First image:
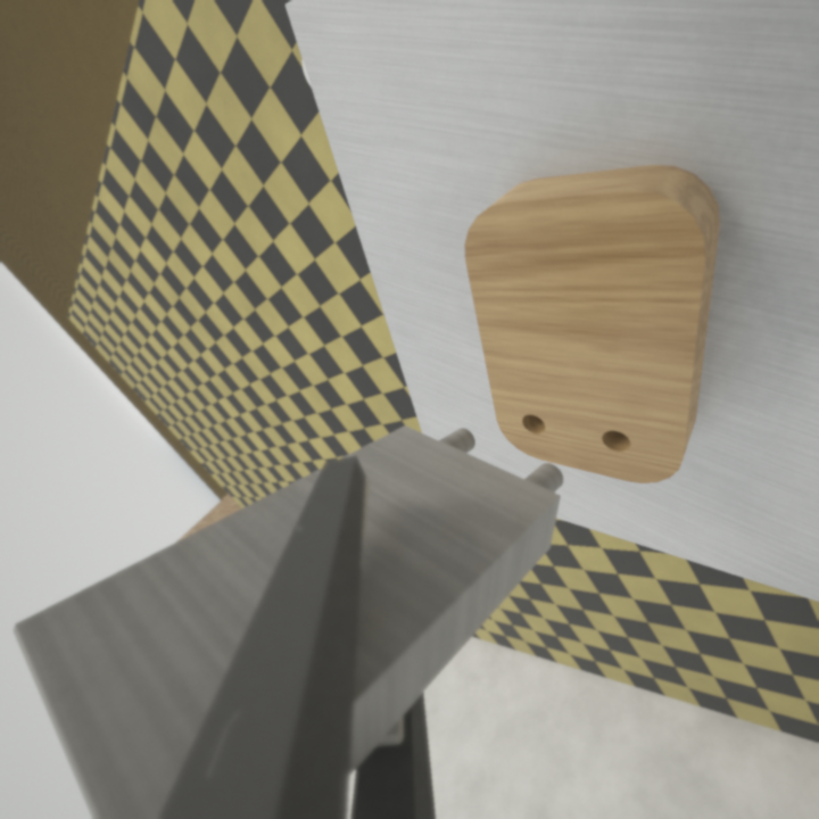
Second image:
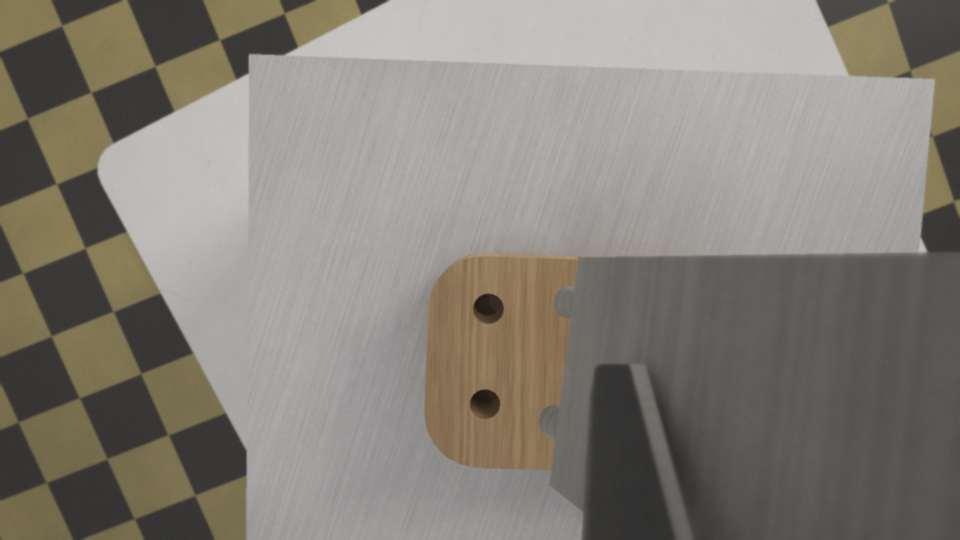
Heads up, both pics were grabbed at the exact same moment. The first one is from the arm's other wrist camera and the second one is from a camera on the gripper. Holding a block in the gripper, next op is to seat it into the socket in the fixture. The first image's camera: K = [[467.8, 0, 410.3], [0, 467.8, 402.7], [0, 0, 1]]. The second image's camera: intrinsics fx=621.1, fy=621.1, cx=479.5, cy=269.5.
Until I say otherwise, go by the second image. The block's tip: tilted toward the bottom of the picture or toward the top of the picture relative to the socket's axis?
down

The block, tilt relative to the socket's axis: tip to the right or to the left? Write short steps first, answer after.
Tip at [559, 360]
50 mm back along its center line: [783, 437]
If it were straight, that would be at [627, 479]
The difference has a component of 165.0 px to the right
At about 10.33 px/mm, that's 165.0 / 10.33 = 16.0 mm
Its back end leans asin(16.0 / 50) = 19° that way, so its tip points to the left
Final answer: left

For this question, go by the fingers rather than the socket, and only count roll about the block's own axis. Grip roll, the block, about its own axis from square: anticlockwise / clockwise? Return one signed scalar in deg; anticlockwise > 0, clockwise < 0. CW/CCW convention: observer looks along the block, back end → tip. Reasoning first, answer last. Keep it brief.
Across its tip, its midline runs from [550, 435] to [569, 286]
Square in the fingers, that would run from [559, 435] to [559, 286]
So it's rolled about 8° clockwise
Final answer: -8

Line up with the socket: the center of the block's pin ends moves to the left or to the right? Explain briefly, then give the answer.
Tip at [559, 360], socket at [486, 356]
Gap along the axis ≈ 23.8 mm
Pushed straight in, it lands at [545, 335]
Its miss has a component of 58.4 px to the right
Scale that way ≈ 4.68 px/mm
Offset = 58.4 / 4.68 = 12.5 mm
Final answer: left

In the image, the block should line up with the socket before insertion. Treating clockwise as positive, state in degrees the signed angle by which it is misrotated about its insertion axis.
+6°

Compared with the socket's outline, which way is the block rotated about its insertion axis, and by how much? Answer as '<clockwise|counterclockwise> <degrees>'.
clockwise 6

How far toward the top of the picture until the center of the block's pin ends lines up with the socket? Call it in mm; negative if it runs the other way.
-4.6

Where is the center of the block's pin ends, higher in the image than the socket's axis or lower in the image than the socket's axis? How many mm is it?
higher, 4.6 mm
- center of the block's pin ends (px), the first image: [506, 455]
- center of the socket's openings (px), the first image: [572, 432]
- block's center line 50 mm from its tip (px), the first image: [319, 593]
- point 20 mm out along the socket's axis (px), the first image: [541, 488]
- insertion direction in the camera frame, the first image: [0.55, -0.60, 0.58]
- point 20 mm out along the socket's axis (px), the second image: [488, 380]
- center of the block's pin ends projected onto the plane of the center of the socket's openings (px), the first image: [549, 390]

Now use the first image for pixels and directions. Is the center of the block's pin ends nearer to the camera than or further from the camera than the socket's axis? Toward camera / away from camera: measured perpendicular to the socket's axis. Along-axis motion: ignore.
nearer

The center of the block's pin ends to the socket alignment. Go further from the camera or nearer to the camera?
further
